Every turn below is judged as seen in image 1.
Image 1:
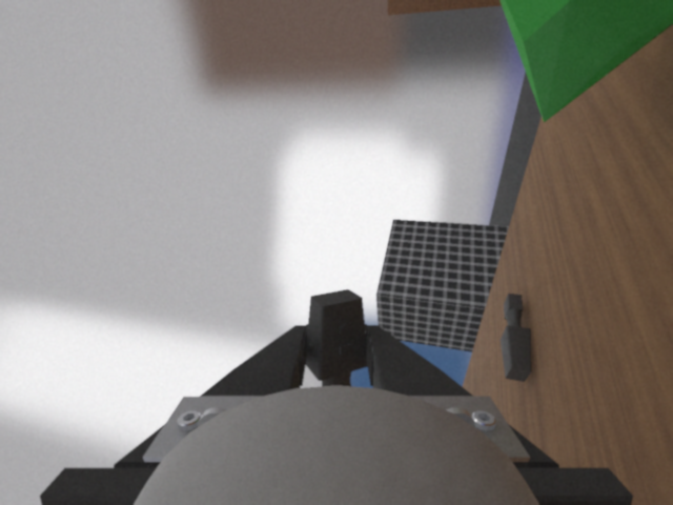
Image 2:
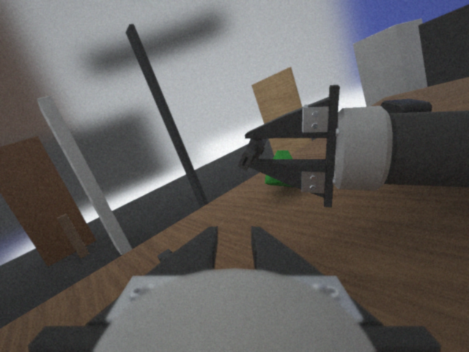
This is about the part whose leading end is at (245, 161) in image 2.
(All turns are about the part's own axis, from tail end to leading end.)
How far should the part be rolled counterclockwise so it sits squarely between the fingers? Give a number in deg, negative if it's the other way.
-28
